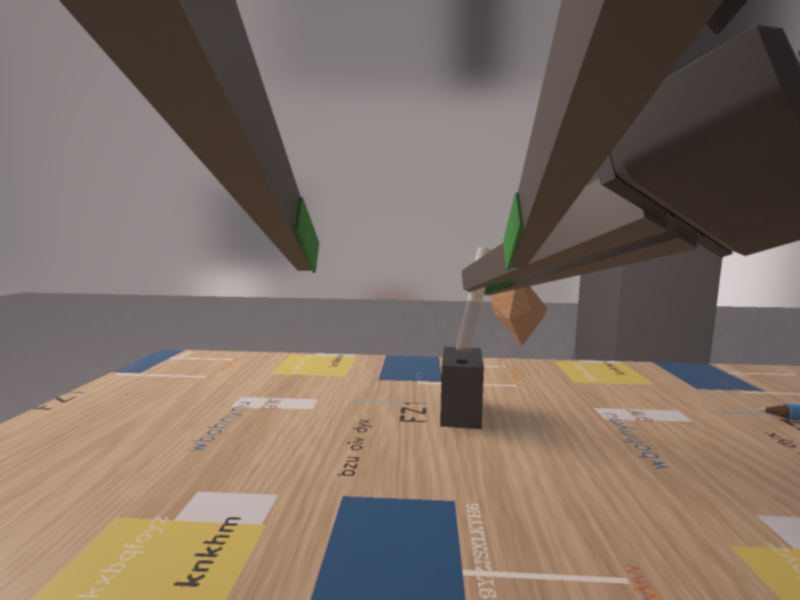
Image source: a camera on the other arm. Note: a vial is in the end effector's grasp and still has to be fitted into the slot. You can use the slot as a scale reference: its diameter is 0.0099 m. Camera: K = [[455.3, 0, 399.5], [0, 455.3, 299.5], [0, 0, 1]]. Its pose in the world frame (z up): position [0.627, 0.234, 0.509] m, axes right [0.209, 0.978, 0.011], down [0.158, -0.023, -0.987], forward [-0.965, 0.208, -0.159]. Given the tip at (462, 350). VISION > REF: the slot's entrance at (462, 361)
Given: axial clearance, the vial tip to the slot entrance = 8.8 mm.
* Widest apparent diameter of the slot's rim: 15 px
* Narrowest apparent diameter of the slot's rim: 4 px
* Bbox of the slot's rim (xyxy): [455, 359, 470, 363]
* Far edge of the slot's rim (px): (462, 359)
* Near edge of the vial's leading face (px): (462, 351)
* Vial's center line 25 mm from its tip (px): (471, 312)
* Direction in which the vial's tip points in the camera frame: [-0.23, 0.97, 0.05]
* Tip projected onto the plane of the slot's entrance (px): (462, 364)

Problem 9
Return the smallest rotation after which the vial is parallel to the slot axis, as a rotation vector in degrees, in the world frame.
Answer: [13, 3, 0]

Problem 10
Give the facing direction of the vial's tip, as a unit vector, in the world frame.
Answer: [0.06, -0.23, -0.97]

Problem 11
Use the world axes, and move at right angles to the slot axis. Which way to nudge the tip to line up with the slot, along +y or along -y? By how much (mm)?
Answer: 2 mm +y

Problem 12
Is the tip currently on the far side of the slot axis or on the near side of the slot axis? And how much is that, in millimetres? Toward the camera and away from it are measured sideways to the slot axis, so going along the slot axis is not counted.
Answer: Hard to tell from this view: somewhere between 13 mm to the near side and 3 mm to the near side. I'd look again from closer, or from another side.

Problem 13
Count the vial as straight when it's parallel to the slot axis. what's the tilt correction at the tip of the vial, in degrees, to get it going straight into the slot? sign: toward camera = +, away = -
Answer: -8.0°

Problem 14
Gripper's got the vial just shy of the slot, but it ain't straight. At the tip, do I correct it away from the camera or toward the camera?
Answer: Away

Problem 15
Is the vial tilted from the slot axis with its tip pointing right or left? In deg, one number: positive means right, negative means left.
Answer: -11.4

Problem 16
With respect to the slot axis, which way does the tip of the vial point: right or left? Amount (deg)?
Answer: 11.4° left
